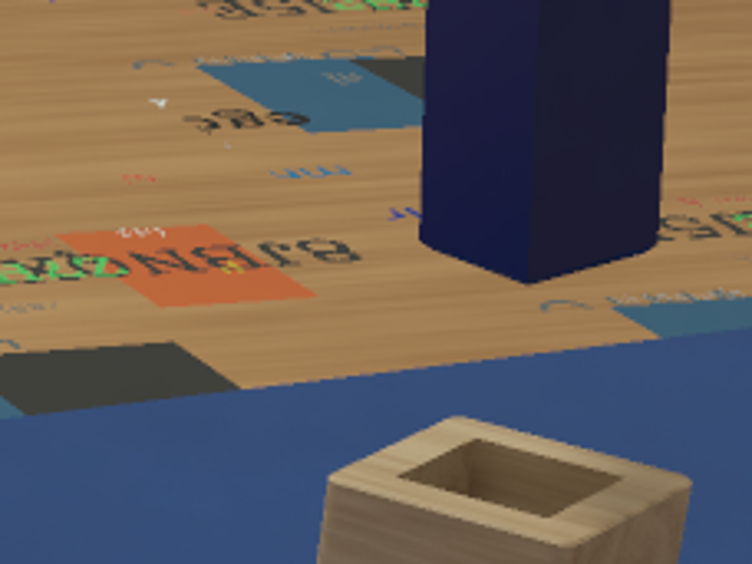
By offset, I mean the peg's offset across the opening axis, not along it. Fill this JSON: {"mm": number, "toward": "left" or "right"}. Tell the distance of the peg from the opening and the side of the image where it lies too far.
{"mm": 1.2, "toward": "left"}

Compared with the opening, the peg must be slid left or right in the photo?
Right

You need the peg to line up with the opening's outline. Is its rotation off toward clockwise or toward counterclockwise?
It's off toward clockwise.

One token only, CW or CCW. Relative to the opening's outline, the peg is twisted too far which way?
CW

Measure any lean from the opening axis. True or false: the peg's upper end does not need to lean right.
false

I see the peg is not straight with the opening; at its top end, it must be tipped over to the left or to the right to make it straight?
It must be tipped to the right.

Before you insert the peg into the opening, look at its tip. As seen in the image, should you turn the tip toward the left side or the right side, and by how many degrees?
The left side, 6.2 degrees

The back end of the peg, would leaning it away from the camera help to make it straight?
Yes

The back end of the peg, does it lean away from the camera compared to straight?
No

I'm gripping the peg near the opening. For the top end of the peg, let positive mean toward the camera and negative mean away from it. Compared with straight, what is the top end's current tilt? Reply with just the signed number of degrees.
2.7
